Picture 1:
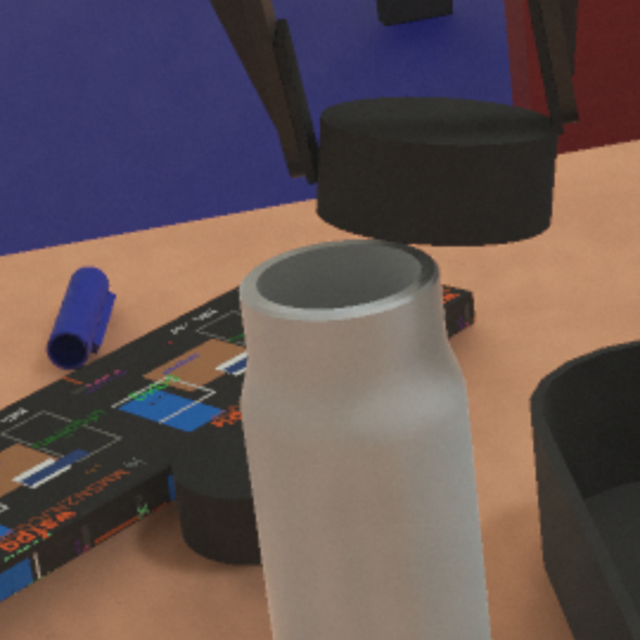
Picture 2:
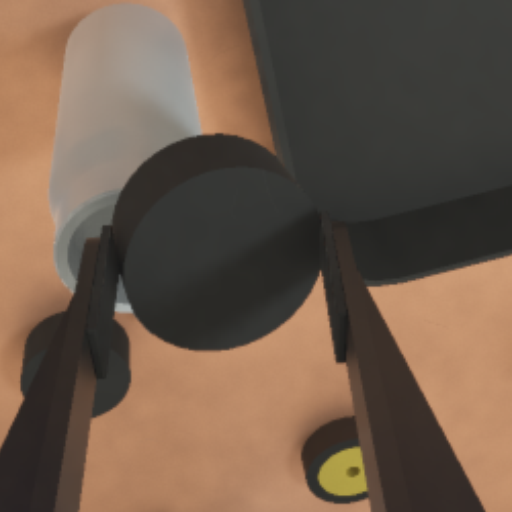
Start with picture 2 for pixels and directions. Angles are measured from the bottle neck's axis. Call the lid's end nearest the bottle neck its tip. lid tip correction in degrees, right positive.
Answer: 9
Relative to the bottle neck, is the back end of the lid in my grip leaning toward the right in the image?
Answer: Yes
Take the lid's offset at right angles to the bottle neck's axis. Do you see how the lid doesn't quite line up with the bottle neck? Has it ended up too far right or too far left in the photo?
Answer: It's ended up too far right.
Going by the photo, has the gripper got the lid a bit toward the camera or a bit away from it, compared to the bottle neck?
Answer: A bit toward the camera, 10.2 mm.
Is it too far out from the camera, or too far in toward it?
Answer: Too far in toward the camera, 10.2 mm.
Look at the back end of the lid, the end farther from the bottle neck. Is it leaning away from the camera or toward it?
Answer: Toward it
